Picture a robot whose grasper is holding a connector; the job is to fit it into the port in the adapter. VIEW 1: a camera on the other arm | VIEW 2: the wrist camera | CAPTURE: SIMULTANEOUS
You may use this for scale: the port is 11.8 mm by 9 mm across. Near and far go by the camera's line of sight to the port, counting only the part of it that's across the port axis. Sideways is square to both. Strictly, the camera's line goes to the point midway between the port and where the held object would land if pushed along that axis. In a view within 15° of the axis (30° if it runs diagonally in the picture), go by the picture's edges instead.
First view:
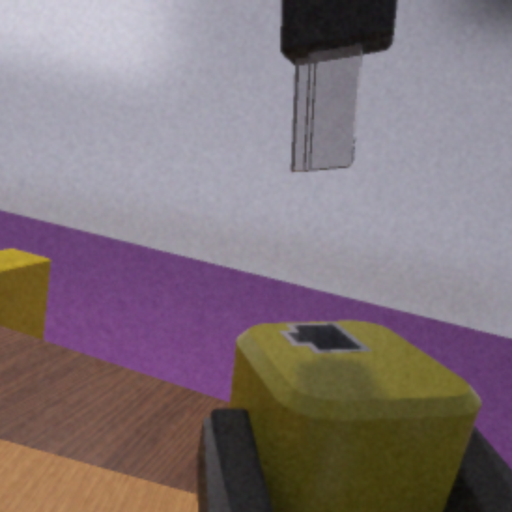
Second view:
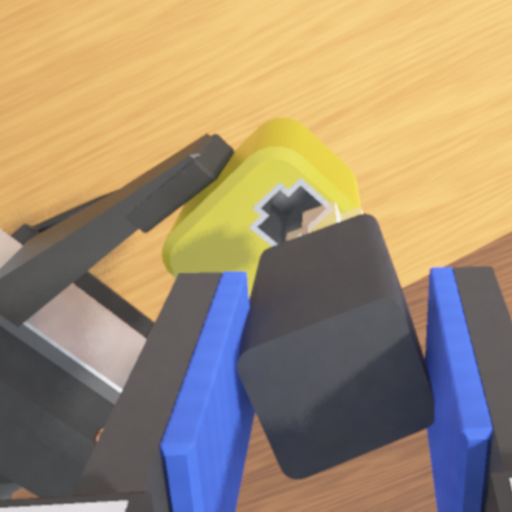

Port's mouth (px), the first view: (326, 336)
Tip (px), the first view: (329, 168)
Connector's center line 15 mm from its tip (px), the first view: (337, 52)
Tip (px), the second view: (331, 238)
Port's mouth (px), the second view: (291, 217)
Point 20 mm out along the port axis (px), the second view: (286, 270)
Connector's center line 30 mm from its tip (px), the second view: (337, 338)
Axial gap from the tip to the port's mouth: 23.8 mm
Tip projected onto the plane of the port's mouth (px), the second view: (329, 181)
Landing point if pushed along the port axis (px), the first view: (304, 317)
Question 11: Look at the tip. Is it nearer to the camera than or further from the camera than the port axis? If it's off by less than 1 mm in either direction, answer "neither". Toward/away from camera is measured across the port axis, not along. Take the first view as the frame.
Further
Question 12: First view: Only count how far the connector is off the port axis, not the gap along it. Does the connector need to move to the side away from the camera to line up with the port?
No
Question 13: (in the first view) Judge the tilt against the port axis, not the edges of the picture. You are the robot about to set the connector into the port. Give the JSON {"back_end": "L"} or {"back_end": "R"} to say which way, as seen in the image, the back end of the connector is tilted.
{"back_end": "L"}
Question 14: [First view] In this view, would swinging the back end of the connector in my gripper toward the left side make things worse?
Yes
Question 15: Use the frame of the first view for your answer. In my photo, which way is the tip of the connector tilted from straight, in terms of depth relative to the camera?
Toward the camera
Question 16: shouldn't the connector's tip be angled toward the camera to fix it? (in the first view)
no
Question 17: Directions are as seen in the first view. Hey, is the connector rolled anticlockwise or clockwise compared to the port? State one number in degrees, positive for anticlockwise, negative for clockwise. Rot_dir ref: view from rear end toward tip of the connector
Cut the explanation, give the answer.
-26
